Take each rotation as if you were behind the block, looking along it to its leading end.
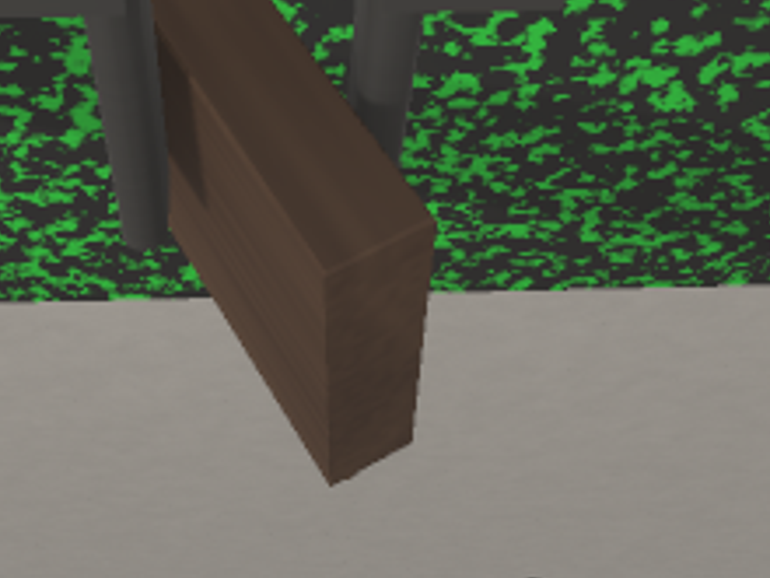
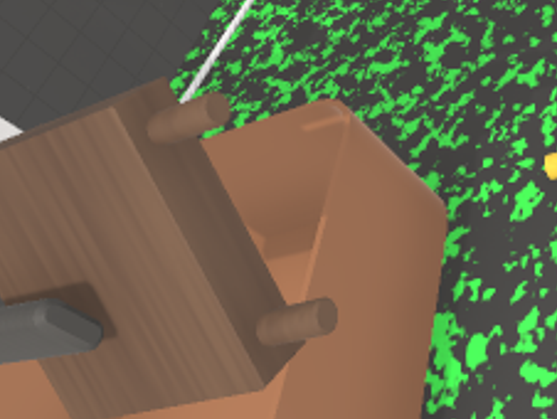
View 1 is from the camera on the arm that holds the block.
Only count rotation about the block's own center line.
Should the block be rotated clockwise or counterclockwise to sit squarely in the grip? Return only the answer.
clockwise
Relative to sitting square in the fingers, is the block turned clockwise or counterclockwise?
counterclockwise
